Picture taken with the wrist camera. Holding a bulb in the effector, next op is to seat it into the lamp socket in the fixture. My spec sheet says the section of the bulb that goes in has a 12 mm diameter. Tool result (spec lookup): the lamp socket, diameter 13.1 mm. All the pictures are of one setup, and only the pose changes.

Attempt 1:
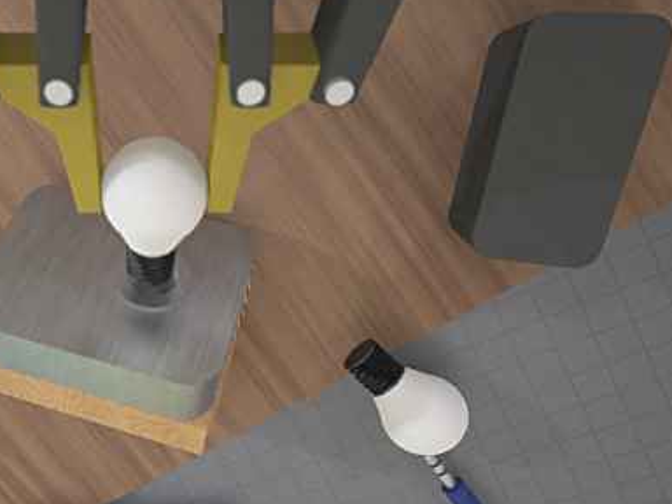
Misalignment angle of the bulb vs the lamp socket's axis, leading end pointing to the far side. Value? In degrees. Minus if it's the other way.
0
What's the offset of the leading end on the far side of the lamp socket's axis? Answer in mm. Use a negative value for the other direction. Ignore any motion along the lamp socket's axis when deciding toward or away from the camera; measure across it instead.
-2.1
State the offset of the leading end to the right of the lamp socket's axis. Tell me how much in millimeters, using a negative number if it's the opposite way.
-0.8

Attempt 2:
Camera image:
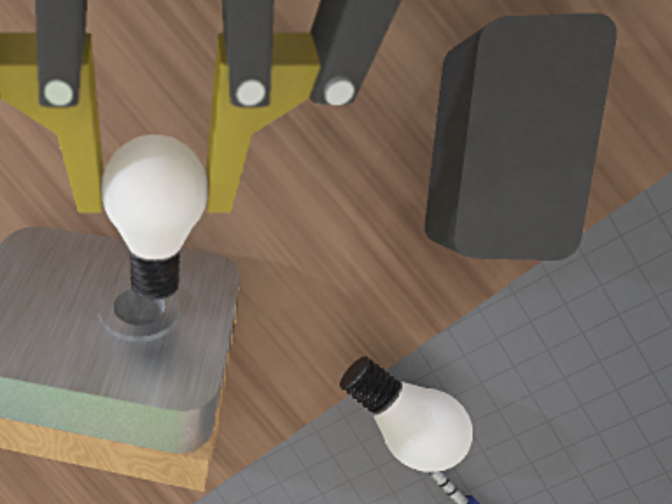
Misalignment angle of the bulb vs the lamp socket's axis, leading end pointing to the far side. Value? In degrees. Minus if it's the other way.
-7
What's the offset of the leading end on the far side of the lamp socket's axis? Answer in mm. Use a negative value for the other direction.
-0.5
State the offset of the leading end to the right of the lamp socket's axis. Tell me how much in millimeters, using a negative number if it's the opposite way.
4.0

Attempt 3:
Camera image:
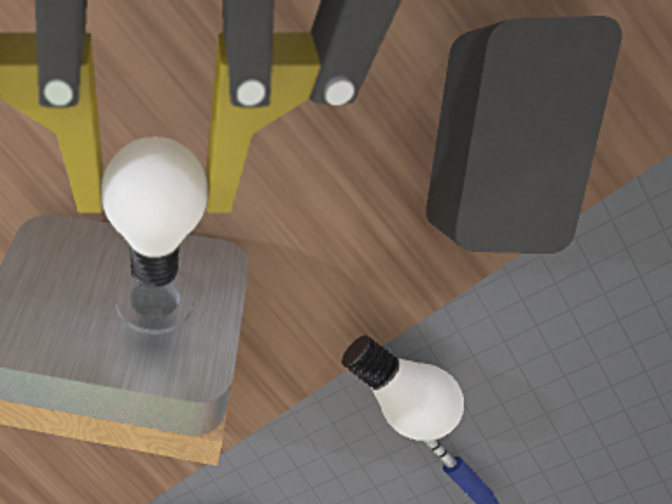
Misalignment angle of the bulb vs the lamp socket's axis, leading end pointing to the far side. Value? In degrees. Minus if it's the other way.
0
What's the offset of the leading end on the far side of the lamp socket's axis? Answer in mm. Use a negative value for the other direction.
0.0
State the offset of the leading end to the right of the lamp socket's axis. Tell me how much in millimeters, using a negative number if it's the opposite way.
0.0

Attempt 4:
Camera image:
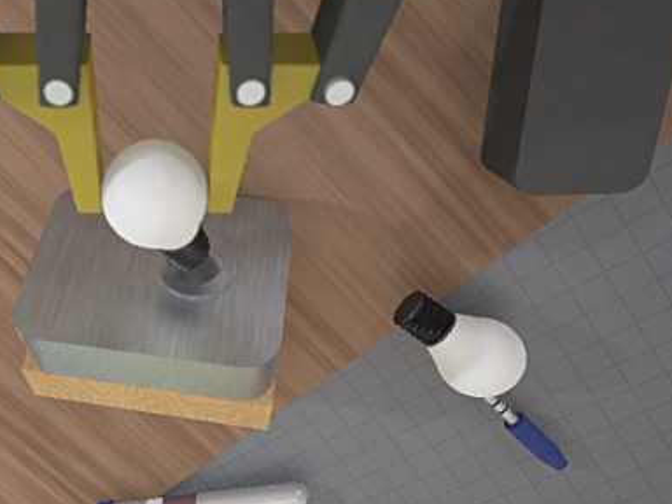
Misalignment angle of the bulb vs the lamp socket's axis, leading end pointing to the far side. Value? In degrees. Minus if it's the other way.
10
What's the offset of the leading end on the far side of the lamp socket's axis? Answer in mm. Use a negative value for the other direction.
0.3
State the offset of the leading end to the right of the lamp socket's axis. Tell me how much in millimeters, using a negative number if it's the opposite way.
-2.0

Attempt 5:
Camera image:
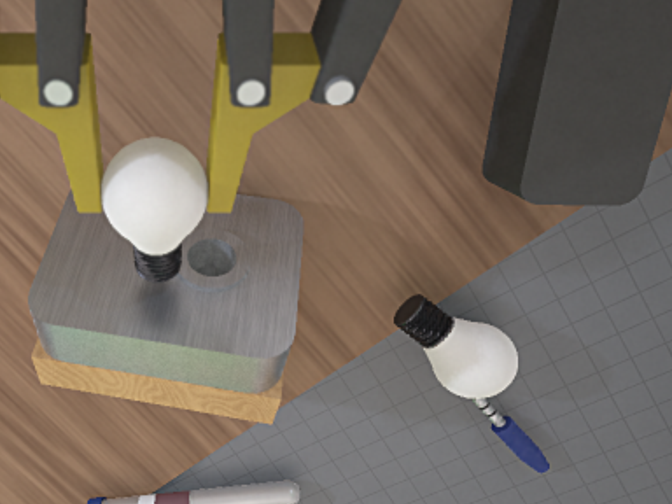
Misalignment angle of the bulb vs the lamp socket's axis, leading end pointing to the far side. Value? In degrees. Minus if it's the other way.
3
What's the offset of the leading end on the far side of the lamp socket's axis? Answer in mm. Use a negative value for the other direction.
-7.5
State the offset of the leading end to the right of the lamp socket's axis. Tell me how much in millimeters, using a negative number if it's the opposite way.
-13.8

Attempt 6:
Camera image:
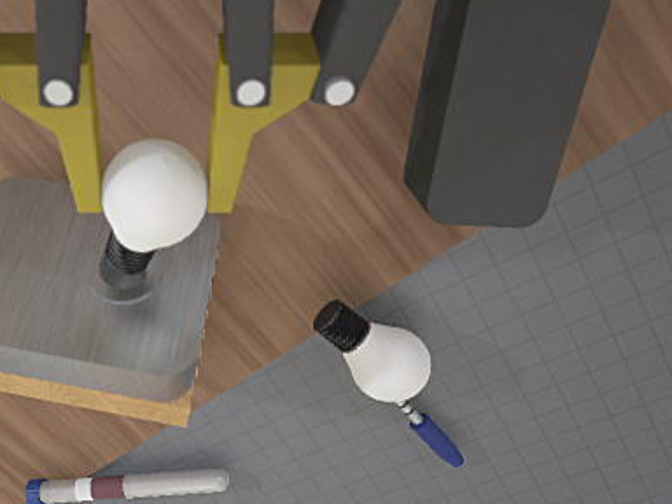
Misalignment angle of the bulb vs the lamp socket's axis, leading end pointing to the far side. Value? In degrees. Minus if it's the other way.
4
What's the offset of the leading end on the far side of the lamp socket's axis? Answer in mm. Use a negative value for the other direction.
-1.2
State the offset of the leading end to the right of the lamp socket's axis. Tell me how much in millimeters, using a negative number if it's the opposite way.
1.2

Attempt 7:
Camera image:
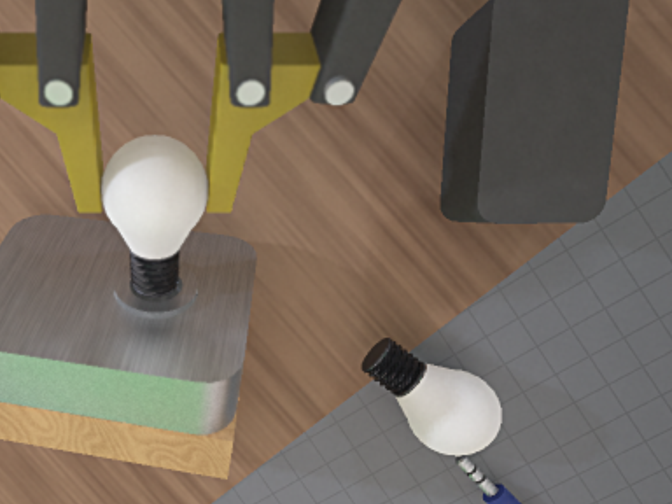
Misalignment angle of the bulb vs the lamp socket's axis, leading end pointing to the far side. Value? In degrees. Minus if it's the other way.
0
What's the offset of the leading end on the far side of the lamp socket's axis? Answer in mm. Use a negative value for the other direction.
0.3
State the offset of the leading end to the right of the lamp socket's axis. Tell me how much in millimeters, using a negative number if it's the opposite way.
-0.3

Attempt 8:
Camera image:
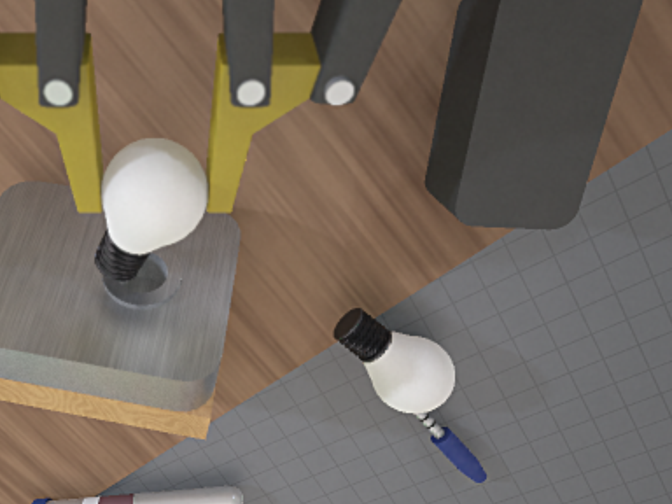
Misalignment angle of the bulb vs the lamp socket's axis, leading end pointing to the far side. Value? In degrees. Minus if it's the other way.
-1
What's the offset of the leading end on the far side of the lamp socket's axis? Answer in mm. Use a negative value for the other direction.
-0.4
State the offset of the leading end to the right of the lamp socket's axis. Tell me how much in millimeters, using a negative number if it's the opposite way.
-6.5
